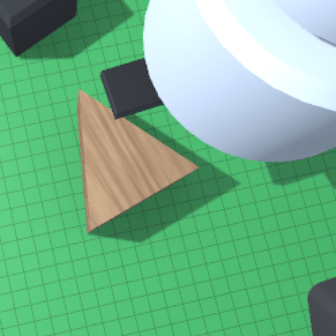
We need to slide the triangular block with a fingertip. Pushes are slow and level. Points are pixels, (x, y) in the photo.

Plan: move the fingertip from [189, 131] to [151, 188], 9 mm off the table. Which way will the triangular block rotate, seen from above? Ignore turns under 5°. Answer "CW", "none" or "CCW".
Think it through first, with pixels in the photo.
In the photo, it goes mostly down.
The center of mass is at [118, 167].
The push's line passes right of the center of mass.
Pushing down, right of the center of mass, turns it clockwise.
Answer: CW
